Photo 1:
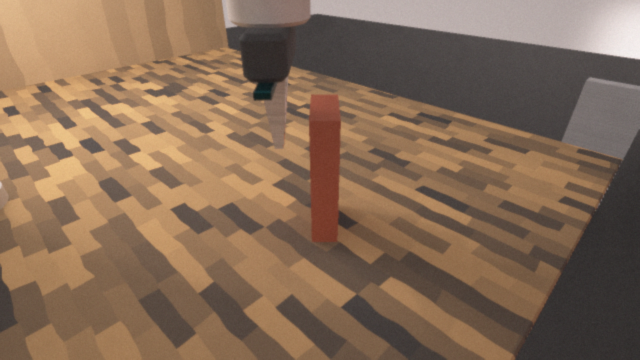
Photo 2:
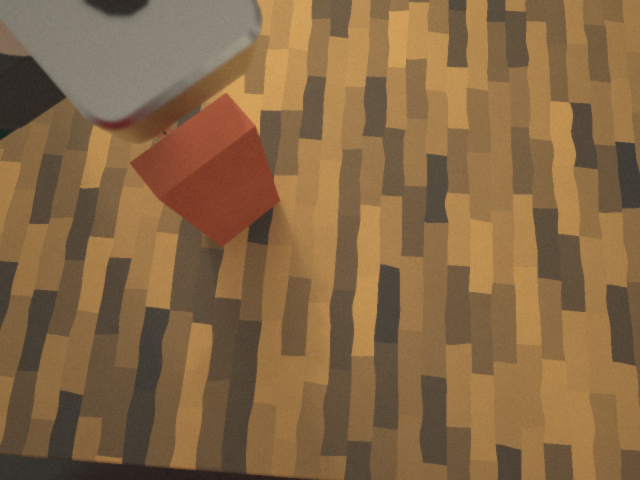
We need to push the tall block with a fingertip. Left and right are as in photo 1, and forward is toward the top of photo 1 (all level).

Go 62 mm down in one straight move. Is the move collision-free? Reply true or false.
true
